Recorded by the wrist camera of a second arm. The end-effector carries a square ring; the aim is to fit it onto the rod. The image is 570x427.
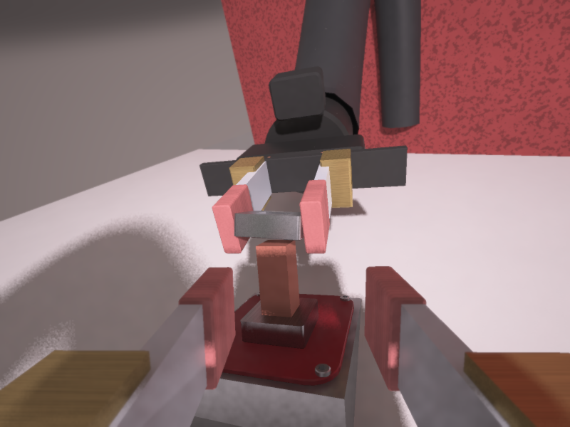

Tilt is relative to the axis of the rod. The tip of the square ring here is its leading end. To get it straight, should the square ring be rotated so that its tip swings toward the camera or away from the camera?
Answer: Away from the camera
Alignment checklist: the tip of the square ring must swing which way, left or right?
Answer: right
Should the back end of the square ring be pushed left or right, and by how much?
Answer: Left, 6°
